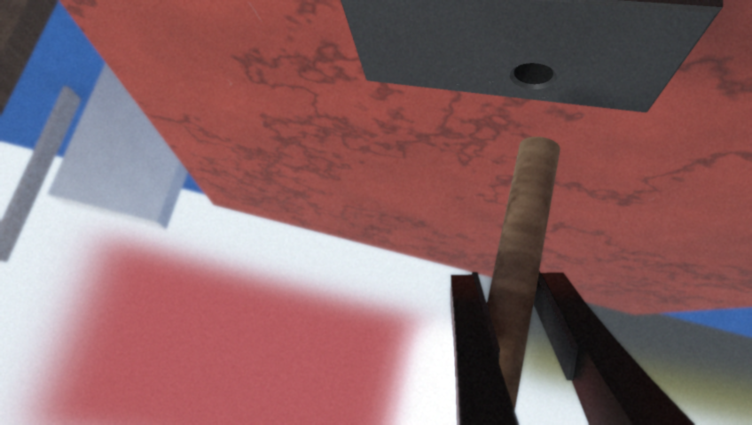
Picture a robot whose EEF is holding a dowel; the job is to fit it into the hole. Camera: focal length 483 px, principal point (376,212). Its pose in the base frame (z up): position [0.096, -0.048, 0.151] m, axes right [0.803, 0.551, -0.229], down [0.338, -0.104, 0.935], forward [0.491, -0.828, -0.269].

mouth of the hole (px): (532,76)
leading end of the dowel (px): (539,147)
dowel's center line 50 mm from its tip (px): (503,336)
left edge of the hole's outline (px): (513,75)
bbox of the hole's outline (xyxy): [513, 65, 552, 87]
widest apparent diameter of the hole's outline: 39 px
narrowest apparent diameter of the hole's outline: 22 px
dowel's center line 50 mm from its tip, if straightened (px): (509,340)
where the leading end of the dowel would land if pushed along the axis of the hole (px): (550,78)

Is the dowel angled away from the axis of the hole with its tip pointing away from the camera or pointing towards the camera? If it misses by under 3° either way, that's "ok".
away

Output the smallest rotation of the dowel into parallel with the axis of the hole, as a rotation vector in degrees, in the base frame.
[2, 5, 0]

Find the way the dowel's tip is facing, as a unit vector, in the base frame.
[0.09, -0.04, -0.99]

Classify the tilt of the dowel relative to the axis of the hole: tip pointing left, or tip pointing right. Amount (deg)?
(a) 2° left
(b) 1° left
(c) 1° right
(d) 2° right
d

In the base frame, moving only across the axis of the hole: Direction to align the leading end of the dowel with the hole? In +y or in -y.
-y

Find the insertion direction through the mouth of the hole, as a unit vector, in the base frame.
[0.00, 0.00, -1.00]
